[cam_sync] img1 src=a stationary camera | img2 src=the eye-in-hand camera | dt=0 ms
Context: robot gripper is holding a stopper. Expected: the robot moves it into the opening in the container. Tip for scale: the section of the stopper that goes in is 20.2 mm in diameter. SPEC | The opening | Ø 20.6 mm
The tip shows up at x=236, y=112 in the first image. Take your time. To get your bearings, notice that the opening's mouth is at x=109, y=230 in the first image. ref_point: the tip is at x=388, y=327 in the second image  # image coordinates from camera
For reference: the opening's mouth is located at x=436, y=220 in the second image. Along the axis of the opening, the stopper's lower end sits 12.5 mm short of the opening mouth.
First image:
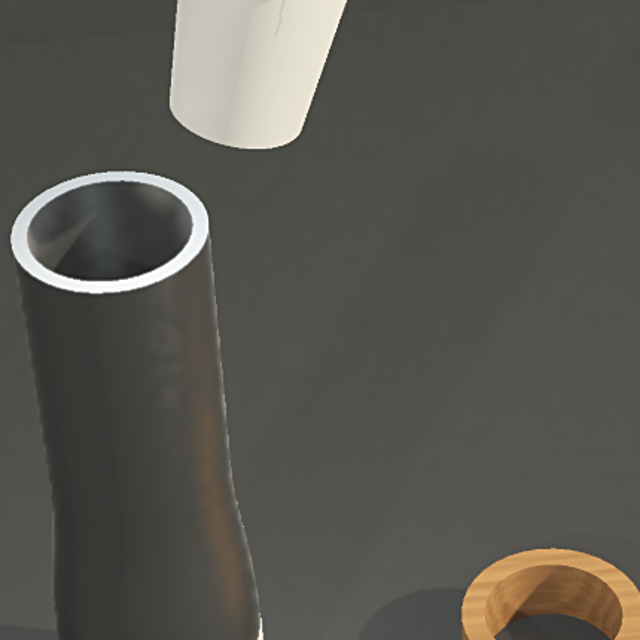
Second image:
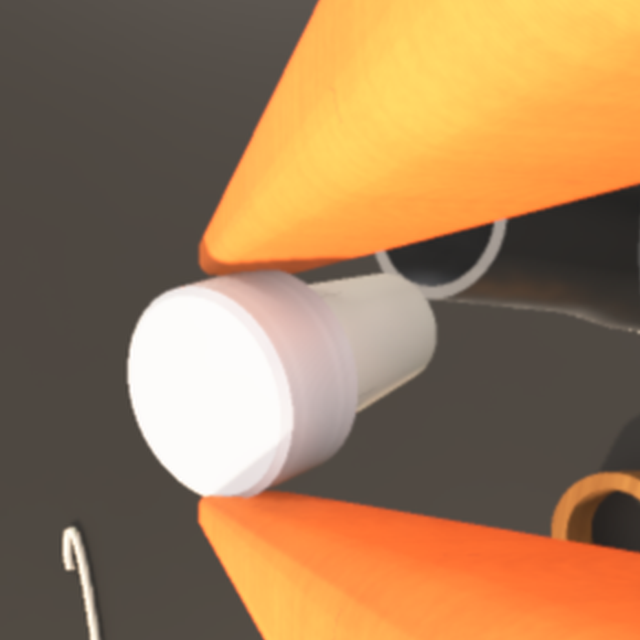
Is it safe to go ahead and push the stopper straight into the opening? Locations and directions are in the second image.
No. Swing the stopper's rear end 15° up in the image and 3° away from the camera, pivoting on its tip. Shift the stopper 16.9 mm up in the image and 3.5 mm away from the camera. Then guide it straight in.
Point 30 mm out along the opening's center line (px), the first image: x=83, y=21
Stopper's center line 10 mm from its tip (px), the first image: x=251, y=40
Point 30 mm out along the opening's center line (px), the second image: x=310, y=198
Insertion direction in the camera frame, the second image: [0.77, 0.00, 0.64]
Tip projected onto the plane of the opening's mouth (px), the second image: x=437, y=331
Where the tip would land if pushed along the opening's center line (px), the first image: x=242, y=196
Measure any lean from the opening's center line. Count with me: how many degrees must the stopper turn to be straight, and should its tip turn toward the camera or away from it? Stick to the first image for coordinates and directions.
4 degrees, away from the camera.
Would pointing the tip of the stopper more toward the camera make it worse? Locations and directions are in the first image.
Yes
